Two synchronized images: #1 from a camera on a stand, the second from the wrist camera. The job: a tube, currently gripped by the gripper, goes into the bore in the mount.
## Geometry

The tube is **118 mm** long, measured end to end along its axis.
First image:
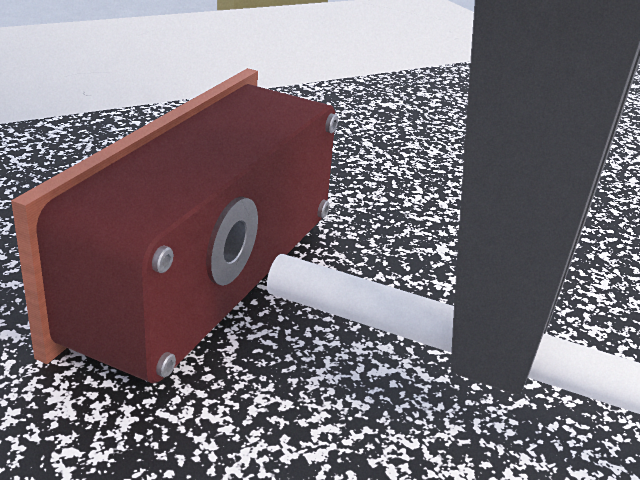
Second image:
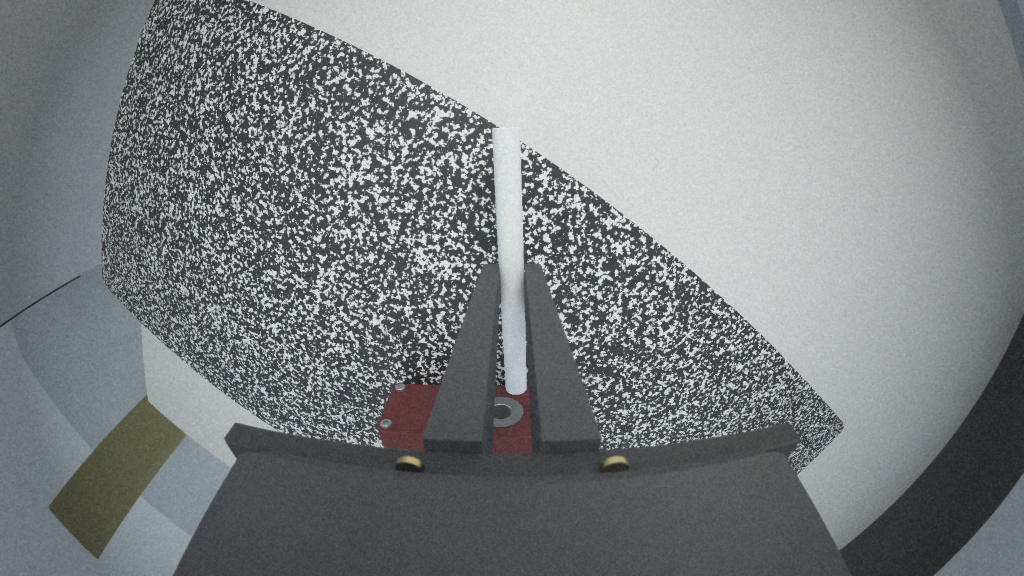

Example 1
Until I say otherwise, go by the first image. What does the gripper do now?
Shift the tube 4 mm up in the image and 7 mm away from the camera. Then guide it straight in.
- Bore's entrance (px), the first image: (235, 242)
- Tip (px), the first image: (276, 273)
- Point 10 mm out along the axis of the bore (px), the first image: (269, 253)
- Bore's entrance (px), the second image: (500, 411)
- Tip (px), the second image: (516, 387)
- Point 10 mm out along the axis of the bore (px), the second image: (500, 396)
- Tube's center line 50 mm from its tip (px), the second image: (512, 295)
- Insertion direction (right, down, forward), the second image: [0.02, 0.92, 0.39]
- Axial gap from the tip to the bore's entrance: 16 mm
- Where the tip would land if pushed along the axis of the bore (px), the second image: (516, 412)
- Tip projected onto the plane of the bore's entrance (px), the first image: (219, 254)
